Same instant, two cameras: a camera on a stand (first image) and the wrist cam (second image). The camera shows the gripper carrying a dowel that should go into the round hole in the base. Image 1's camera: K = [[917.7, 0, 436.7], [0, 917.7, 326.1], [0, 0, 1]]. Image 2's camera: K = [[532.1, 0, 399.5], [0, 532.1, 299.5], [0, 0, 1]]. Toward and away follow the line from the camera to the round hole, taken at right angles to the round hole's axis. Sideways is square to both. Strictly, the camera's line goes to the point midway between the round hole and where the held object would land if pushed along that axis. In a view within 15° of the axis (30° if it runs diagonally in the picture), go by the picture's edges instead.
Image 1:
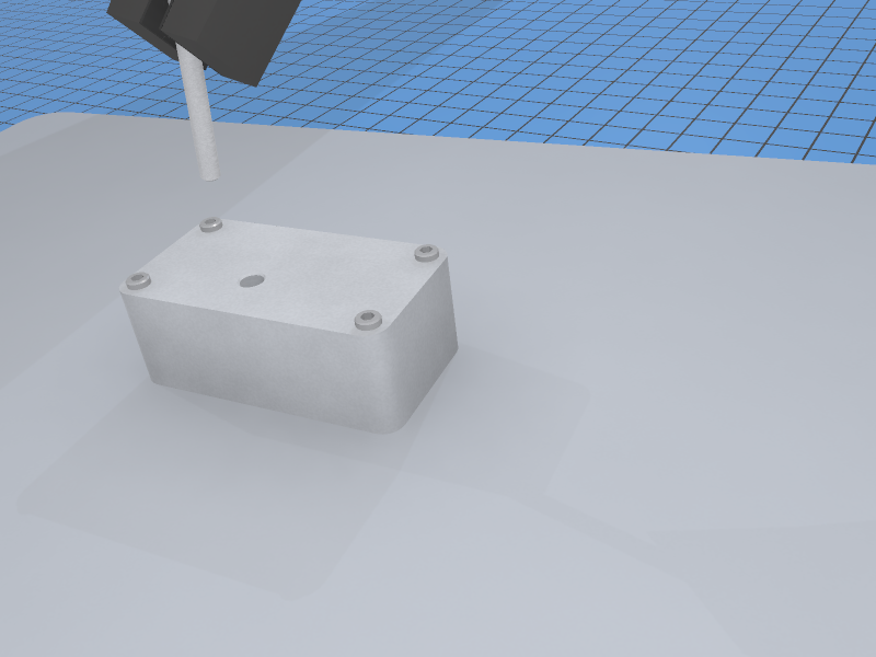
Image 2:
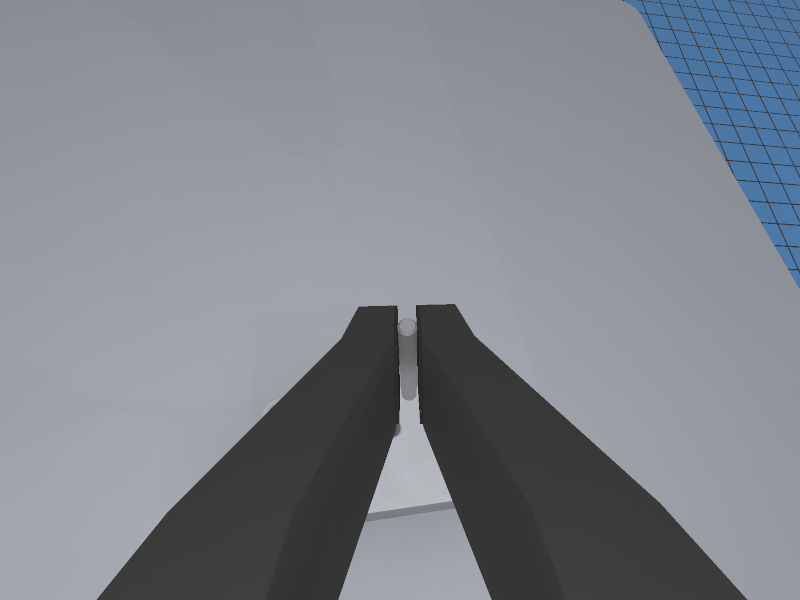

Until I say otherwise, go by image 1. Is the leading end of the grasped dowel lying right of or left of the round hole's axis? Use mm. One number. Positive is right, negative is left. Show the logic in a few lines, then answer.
Leading end at (210, 177), round hole at (251, 279)
Gap along the axis ≈ 31.0 mm
Pushed straight in, it lands at (239, 284)
Its miss has a component of 12.7 px left
Scale that way ≈ 3.82 px/mm
Offset = 12.7 / 3.82 = 3.3 mm
Final answer: -3.3
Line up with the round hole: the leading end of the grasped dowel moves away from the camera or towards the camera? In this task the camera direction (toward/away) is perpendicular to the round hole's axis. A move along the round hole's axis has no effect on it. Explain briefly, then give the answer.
Image 1: leading end at (210, 177), round hole at (251, 279)
Image 2: leading end at (409, 393), round hole at (392, 427)
Let g be the gap along the axis, d the offset away from image 1's camera, and s the offset to the right in image 1
s ≈ -3.3 mm
In image 1 it looks 26.8 mm out along the axis: 0.88 g + 0.48 d = 26.8
In image 2 it looks -0.1 mm across the axis (right is positive): 0.97 d - 0.22 s = -0.1
Solving: g = 30.9 mm, d = -0.9 mm
Final answer: away
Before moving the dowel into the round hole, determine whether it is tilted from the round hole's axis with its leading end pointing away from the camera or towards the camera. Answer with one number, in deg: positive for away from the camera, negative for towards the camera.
+9
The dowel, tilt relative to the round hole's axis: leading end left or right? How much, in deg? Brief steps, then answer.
Leading end at (210, 177)
30 mm back along its center line: (190, 62)
If it were straight, that would be at (178, 57)
The difference has a component of 10.4 px right
At about 4.49 px/mm, that's 10.4 / 4.49 = 2.3 mm
Its rear end leans asin(2.3 / 30) = 4° that way, so its leading end points left
Final answer: left, 4°
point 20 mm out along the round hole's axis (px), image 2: (399, 412)
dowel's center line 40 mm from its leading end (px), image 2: (407, 340)
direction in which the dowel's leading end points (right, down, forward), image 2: [0.02, 0.51, 0.86]
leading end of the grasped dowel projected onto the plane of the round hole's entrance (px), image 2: (395, 419)
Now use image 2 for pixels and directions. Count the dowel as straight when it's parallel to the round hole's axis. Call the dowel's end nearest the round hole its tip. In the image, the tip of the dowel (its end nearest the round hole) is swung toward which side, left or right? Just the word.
right
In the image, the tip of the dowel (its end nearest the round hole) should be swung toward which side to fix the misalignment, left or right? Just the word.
left
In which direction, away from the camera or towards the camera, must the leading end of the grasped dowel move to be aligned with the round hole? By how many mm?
towards, 3.4 mm
